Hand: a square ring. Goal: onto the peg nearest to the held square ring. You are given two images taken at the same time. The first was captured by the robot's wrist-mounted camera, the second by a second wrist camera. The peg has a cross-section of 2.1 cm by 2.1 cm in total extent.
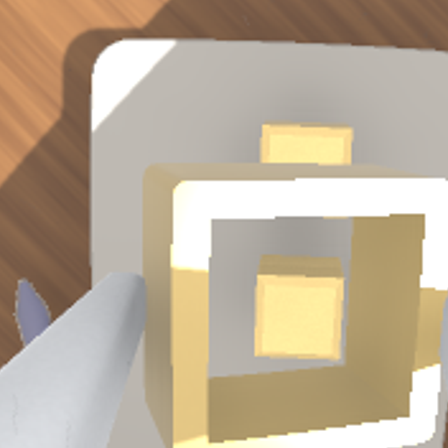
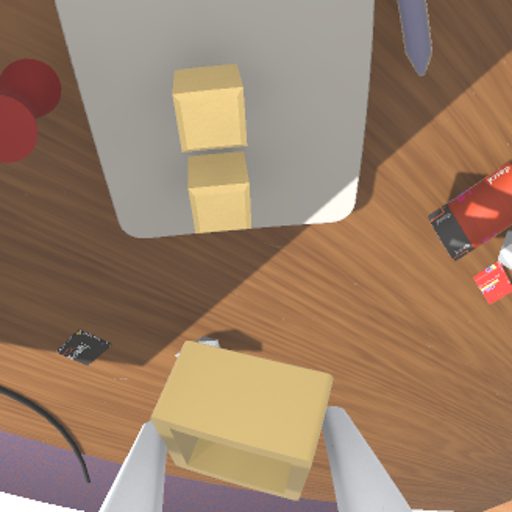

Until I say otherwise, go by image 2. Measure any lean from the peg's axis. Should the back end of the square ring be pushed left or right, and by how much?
Right, 21°
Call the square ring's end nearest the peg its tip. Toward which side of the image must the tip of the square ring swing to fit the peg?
Left
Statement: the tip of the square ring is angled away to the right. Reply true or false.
true
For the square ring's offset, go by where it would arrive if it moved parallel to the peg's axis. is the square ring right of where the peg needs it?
yes
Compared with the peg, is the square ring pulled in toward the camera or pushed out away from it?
Pulled in
